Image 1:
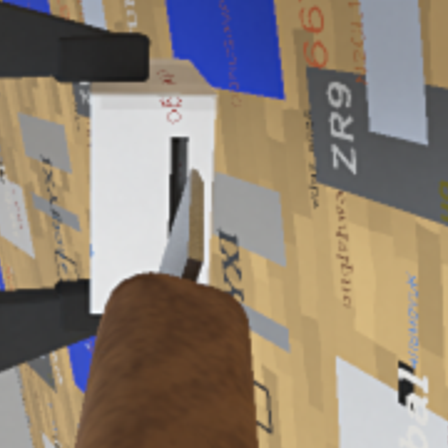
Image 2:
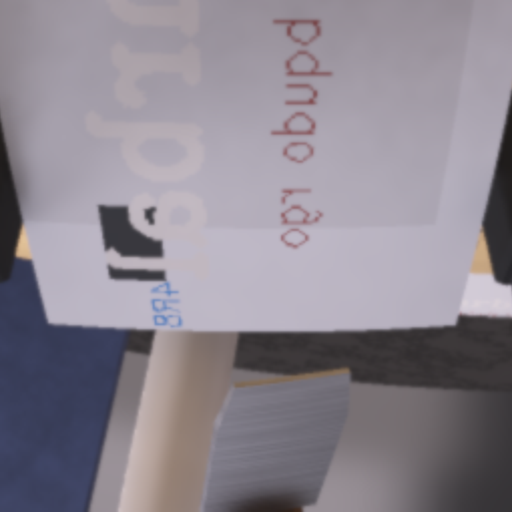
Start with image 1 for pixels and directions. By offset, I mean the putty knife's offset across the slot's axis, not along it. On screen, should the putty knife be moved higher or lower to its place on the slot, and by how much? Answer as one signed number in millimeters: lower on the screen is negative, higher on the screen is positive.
-2.6 mm
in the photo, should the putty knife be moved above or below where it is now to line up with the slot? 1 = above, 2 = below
2
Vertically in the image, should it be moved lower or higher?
Lower
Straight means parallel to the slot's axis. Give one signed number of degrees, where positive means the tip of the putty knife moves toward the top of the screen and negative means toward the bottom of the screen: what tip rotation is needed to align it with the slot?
-7
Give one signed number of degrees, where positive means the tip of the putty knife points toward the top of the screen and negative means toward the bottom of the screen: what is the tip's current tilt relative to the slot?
7
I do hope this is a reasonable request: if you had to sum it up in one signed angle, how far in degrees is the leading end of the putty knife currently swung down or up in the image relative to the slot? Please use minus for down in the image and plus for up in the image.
+7°
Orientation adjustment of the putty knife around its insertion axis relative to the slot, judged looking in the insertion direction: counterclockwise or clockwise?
counterclockwise
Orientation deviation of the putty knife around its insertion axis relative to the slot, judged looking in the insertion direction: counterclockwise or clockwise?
clockwise
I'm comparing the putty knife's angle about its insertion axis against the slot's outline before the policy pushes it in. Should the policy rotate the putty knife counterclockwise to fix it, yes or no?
Yes.
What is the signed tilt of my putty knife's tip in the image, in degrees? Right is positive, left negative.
5°
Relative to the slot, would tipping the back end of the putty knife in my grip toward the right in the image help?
Yes
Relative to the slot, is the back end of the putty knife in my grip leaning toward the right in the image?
No
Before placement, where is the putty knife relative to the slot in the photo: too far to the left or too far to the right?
It's too far to the left.
